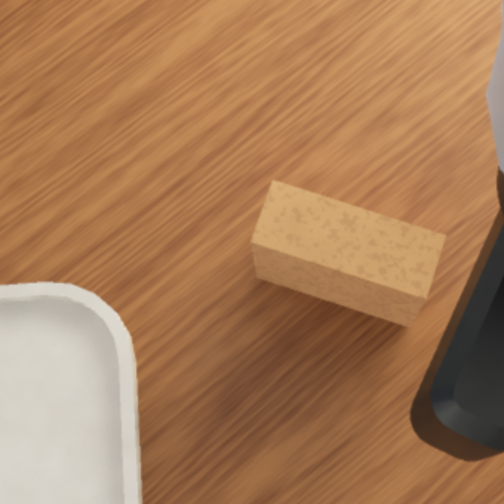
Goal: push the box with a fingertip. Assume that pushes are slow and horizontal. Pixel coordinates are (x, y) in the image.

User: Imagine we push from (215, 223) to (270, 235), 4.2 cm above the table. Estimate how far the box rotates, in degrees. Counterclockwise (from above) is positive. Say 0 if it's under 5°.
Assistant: 0
